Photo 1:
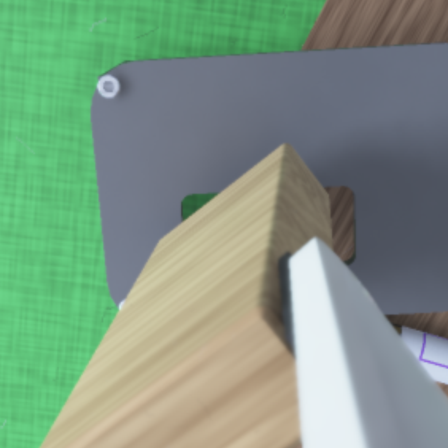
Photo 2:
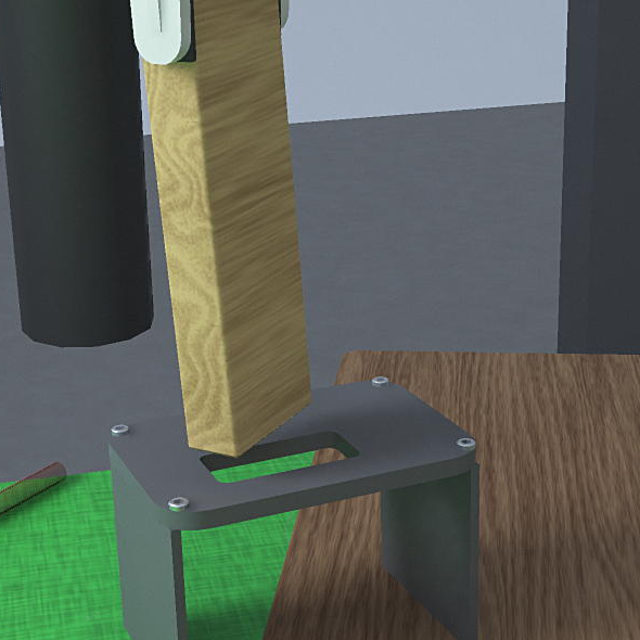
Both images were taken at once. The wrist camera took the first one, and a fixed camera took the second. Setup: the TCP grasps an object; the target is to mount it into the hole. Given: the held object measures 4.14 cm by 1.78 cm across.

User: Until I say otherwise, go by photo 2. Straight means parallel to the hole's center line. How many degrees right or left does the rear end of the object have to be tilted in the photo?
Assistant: 3° right.

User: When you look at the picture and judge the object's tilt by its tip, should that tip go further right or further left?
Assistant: The tip should go further left.

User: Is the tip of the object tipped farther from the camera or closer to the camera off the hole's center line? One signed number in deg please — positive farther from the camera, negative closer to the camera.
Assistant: 1

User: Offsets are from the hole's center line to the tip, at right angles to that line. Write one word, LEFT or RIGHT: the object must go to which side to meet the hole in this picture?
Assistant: RIGHT

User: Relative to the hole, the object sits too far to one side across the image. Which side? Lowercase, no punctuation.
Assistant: left

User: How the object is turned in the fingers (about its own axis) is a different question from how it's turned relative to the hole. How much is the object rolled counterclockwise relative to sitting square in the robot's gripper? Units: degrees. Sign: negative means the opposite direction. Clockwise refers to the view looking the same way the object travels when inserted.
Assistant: -4

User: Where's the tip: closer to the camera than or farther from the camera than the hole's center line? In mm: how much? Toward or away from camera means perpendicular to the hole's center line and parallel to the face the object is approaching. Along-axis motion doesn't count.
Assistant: 2 mm farther

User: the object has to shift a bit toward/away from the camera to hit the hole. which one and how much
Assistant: toward, 2 mm

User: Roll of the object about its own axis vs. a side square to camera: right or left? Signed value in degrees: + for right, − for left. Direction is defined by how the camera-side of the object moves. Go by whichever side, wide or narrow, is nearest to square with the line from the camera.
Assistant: -36

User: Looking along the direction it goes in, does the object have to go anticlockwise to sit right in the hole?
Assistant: No

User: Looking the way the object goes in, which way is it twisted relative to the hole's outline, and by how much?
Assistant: Counterclockwise, 35°
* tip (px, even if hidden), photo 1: (243, 220)
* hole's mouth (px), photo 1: (268, 230)
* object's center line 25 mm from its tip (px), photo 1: (236, 243)
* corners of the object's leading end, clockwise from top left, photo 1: (163, 242), (286, 146), (324, 196), (201, 289)
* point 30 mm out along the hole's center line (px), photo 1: (271, 258)
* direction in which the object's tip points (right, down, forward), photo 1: [0.07, -0.35, 0.93]
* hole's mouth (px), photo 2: (279, 456)
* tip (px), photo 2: (252, 426)
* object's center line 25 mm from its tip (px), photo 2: (244, 347)
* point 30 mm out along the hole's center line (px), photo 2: (276, 360)
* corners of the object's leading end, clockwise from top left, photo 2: (192, 449), (266, 397), (308, 405), (236, 458)
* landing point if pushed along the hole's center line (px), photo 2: (253, 453)
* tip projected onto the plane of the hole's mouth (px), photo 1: (243, 213)

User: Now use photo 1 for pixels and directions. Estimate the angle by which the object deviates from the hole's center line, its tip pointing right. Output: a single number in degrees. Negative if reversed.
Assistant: 3

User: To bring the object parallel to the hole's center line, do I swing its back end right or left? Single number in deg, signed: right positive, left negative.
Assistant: 3

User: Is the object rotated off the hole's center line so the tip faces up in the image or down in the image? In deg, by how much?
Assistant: 0°

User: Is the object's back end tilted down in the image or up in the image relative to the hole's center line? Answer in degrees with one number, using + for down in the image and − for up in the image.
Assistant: 0
